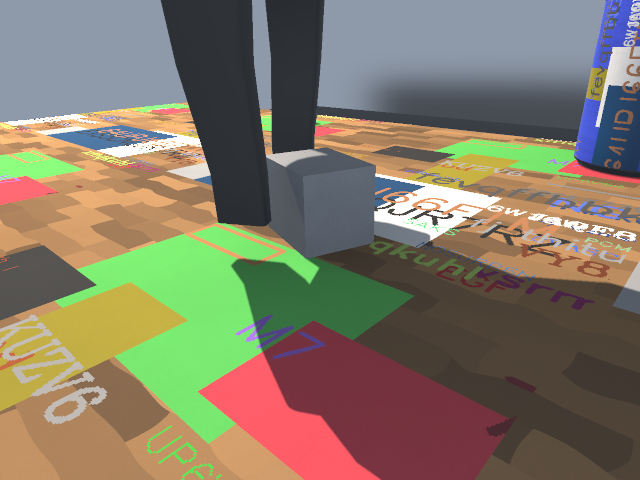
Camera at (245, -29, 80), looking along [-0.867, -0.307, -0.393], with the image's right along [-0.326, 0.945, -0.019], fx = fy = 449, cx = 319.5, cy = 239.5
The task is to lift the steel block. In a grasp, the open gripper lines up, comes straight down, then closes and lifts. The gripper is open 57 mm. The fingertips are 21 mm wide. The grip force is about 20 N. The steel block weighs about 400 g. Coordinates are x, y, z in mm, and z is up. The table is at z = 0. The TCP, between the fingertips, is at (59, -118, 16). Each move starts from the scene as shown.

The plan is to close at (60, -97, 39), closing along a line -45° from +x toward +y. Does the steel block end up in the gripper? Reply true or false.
false

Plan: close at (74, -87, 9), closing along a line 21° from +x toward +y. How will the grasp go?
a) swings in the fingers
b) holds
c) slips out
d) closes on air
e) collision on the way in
e

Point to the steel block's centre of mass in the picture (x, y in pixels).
(317, 198)

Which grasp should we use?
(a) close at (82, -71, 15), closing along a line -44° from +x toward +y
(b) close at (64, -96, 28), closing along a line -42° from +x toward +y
(b)

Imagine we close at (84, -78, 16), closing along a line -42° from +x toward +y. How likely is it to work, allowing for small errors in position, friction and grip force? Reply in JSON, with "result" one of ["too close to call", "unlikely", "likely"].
{"result": "too close to call"}

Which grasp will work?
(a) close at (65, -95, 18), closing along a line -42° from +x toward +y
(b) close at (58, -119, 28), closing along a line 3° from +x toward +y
(a)

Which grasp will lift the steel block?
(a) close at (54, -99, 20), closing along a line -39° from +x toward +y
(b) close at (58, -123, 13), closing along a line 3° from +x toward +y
(a)

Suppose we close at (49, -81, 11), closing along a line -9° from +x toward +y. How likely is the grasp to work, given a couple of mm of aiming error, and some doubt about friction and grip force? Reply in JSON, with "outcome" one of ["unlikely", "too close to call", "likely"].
{"outcome": "unlikely"}

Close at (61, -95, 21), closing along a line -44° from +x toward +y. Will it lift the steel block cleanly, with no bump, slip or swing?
Yes.

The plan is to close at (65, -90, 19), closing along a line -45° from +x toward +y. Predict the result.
It's held firmly, and lifts cleanly.

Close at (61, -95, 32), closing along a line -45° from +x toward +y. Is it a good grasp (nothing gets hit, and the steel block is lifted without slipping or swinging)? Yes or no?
Yes
